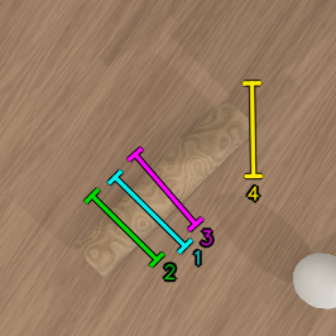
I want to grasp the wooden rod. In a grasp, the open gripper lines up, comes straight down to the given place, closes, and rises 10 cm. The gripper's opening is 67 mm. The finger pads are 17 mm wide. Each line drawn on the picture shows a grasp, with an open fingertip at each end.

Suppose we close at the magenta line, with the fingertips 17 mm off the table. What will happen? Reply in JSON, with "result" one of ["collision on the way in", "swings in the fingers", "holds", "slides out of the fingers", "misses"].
{"result": "holds"}
